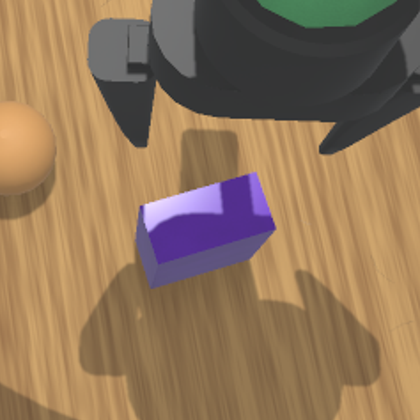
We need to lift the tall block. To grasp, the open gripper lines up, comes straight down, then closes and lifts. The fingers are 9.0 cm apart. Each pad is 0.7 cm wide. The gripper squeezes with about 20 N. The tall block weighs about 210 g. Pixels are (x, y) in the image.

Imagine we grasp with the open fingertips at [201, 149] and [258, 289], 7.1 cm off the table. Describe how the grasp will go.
It's held firmly, and lifts cleanly.
